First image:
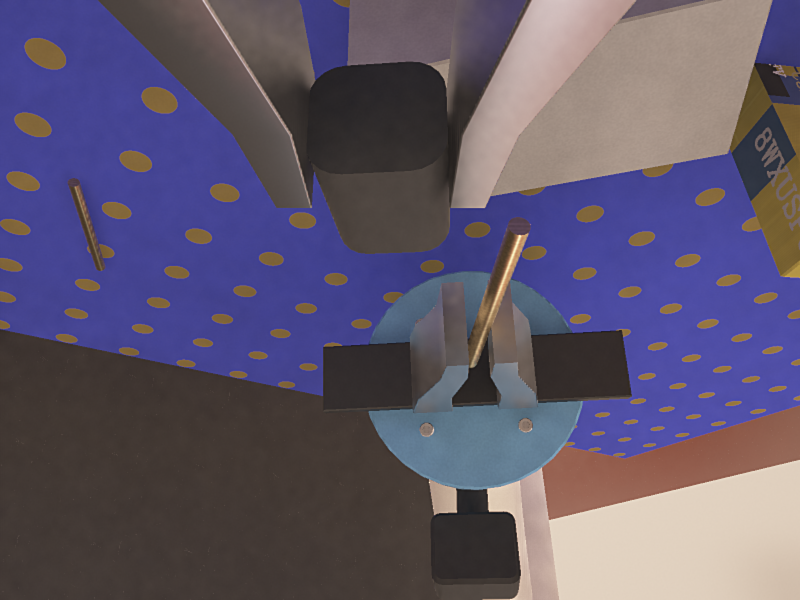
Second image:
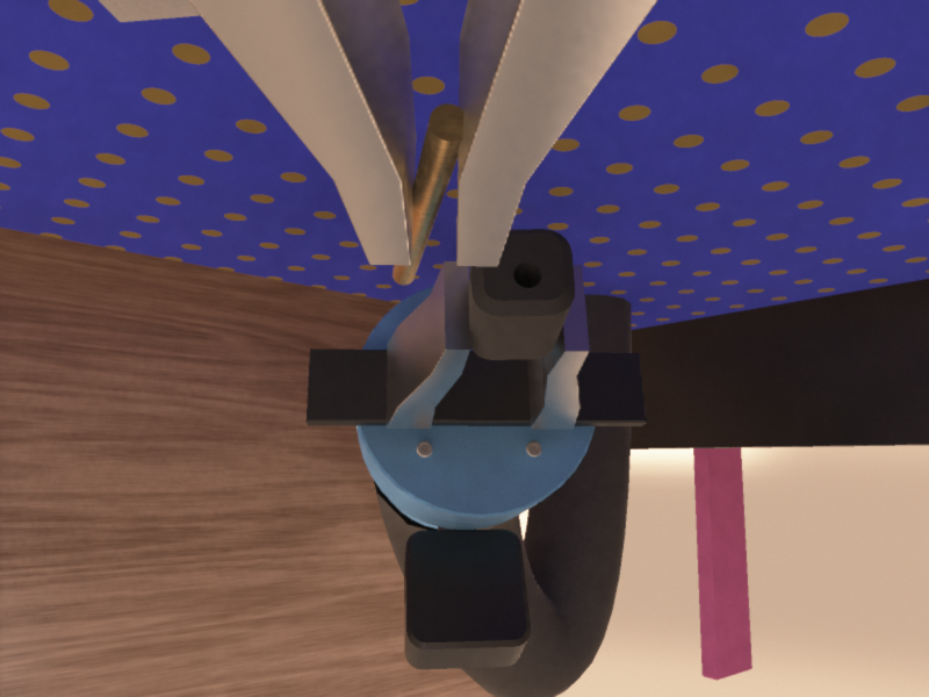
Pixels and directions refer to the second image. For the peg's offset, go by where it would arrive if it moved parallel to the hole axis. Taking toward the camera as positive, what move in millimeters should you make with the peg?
-2 mm

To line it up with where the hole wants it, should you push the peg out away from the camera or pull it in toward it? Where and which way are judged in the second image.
Push out

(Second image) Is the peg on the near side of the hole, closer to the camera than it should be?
Yes

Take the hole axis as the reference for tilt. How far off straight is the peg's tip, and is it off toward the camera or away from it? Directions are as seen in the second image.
9°, away from the camera

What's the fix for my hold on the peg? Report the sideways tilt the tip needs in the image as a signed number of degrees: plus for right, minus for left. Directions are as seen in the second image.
9°

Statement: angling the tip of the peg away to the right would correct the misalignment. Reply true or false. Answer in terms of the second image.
true

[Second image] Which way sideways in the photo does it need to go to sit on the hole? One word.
right

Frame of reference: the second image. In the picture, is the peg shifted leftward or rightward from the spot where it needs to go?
It's shifted leftward.

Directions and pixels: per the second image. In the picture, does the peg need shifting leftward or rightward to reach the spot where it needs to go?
It needs shifting rightward.
